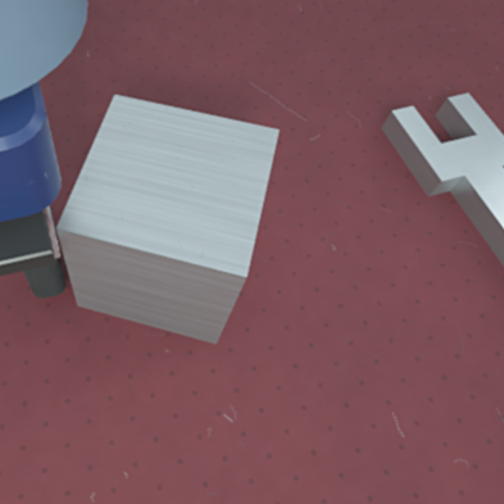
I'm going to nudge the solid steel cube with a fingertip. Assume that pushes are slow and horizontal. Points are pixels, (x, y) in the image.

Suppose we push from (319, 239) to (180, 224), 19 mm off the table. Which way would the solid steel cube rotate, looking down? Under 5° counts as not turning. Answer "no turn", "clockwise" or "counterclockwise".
counterclockwise

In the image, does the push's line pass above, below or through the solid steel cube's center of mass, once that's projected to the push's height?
Above it

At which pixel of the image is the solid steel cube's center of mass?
(168, 226)

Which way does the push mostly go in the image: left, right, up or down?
left
